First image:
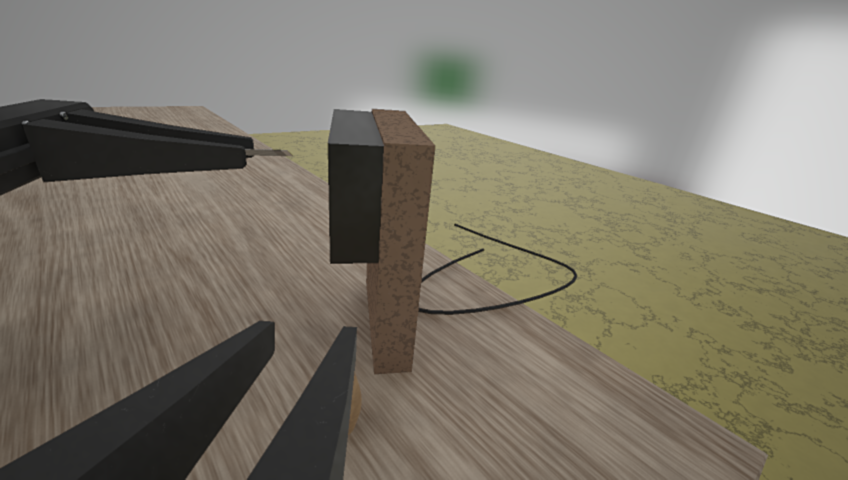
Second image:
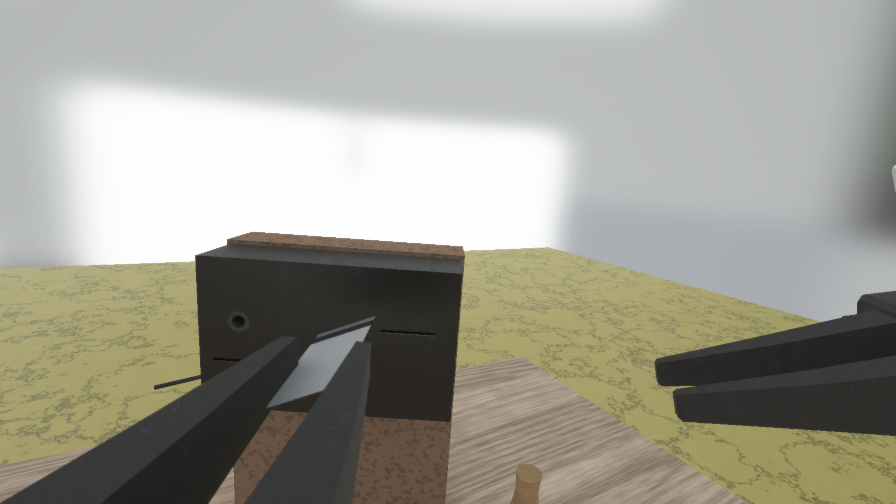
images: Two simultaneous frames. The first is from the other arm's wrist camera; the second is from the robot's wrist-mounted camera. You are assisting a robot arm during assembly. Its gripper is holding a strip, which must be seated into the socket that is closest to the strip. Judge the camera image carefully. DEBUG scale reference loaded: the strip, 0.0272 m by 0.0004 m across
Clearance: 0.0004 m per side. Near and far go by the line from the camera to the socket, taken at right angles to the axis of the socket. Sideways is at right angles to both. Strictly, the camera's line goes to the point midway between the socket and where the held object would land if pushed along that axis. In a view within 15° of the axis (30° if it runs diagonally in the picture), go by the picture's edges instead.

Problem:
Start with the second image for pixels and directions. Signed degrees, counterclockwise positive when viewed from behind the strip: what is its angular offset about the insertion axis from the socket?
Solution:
+23
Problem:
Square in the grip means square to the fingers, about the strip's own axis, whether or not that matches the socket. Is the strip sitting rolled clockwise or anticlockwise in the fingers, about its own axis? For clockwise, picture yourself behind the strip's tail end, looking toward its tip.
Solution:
Anticlockwise
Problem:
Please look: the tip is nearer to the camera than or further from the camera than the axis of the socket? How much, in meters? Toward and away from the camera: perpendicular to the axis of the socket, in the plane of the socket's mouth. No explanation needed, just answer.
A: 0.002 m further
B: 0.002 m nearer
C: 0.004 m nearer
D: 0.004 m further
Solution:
C
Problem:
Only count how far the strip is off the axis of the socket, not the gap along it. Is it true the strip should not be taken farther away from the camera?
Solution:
No
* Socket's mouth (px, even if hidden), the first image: (329, 183)
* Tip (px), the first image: (290, 153)
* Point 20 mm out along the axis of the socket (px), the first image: (299, 182)
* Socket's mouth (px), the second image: (407, 332)
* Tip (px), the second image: (346, 325)
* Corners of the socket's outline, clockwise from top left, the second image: (380, 329), (434, 333), (434, 335), (380, 332)
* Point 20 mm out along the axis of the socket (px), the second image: (403, 349)
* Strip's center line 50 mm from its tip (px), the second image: (306, 387)
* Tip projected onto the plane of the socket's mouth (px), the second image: (360, 305)
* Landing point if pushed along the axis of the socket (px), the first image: (330, 155)
